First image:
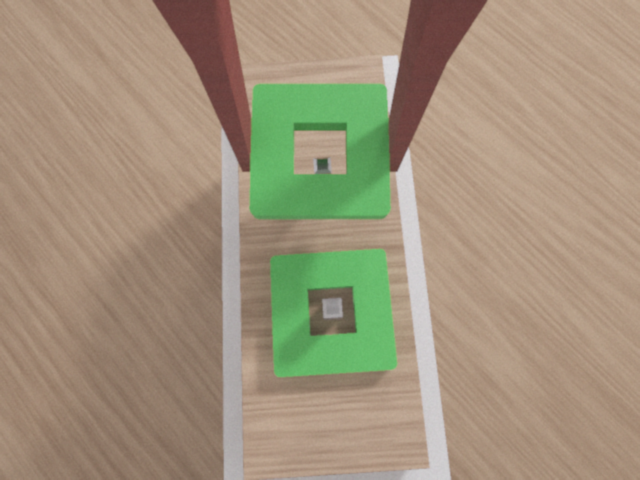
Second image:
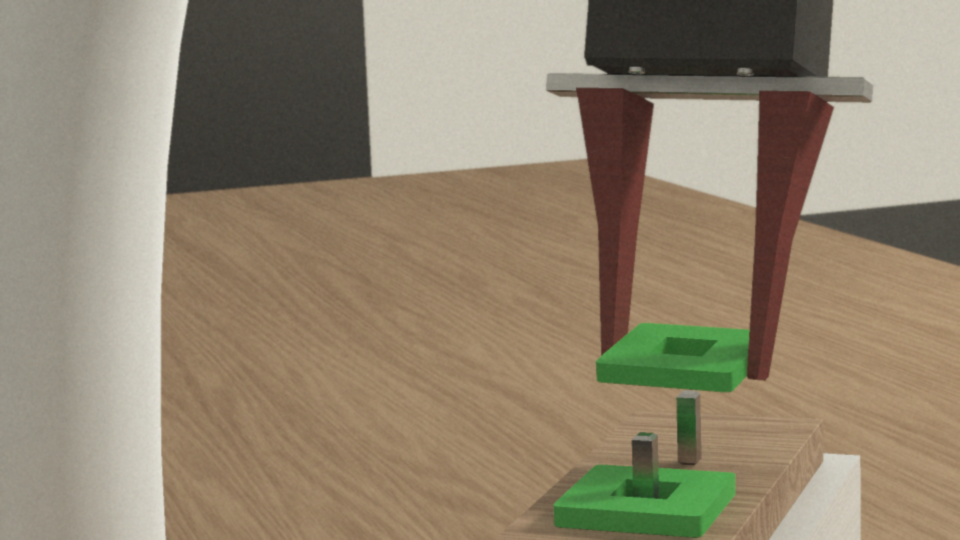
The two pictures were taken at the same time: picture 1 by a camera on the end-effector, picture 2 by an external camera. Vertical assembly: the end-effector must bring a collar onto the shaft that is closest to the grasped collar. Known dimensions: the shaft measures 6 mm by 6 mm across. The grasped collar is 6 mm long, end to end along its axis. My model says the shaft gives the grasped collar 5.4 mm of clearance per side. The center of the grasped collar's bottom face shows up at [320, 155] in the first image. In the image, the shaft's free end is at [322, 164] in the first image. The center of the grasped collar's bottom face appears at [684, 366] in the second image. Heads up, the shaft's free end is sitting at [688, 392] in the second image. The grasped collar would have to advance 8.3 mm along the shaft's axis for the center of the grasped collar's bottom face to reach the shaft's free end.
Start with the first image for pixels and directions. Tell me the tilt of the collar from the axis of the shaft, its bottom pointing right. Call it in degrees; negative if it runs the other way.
-0.7
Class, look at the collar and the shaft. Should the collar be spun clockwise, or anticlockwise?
anticlockwise
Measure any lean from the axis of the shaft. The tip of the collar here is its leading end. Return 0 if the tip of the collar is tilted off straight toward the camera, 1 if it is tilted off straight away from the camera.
1
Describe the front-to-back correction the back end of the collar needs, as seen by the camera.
Leaning away from the camera
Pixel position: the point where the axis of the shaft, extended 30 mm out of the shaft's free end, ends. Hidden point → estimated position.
[321, 118]
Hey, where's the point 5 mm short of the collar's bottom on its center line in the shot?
[320, 149]
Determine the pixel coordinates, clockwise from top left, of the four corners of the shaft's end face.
[316, 159], [327, 158], [328, 169], [317, 169]
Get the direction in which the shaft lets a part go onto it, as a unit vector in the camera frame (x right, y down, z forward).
[0.01, 0.23, 0.97]
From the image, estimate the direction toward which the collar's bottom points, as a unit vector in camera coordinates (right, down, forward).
[0.00, 0.15, 0.99]
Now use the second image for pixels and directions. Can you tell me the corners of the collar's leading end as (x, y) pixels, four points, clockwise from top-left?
[594, 382], [641, 341], [772, 350], [731, 393]
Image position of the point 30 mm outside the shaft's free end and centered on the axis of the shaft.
[686, 296]
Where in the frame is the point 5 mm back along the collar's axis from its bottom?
[684, 350]
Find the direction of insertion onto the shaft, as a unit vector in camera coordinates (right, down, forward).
[0.04, 0.98, 0.18]
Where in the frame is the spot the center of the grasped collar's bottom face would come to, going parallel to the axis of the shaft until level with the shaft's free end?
[685, 392]
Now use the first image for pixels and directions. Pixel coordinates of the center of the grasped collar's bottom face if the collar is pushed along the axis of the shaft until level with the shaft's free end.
[320, 165]
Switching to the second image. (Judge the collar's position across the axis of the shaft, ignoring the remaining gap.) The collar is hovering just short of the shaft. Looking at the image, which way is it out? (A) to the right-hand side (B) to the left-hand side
B
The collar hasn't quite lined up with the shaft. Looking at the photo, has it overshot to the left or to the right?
It has overshot to the left.
